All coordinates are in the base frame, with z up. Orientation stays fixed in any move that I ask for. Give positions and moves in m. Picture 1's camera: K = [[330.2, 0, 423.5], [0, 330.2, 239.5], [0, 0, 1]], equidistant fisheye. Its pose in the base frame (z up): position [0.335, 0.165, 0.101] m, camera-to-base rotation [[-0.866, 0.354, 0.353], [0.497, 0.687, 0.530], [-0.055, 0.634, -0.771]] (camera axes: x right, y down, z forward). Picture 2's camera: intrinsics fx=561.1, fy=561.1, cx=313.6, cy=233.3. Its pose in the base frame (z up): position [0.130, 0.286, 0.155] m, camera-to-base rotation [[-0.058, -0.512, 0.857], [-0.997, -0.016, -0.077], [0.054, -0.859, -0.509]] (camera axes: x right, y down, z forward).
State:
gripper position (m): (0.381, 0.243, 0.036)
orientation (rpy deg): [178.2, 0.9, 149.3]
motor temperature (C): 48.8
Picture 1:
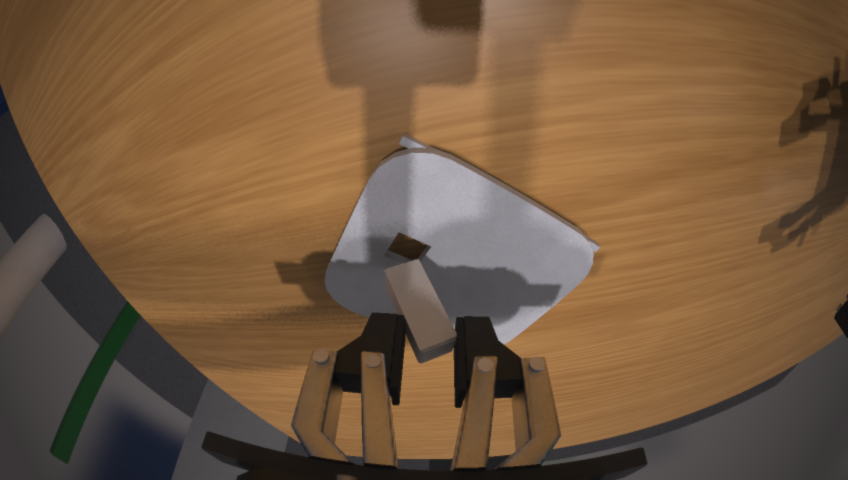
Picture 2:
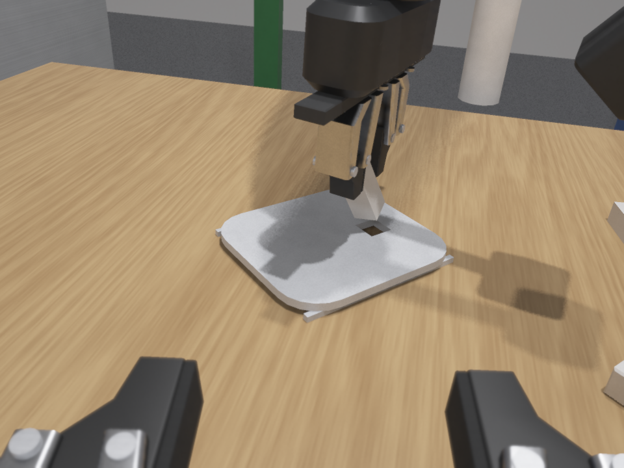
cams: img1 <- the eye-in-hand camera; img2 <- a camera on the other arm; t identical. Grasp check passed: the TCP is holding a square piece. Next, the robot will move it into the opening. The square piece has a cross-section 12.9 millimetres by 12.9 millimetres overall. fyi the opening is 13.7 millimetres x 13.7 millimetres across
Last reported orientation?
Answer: [178.2, 0.9, 149.3]
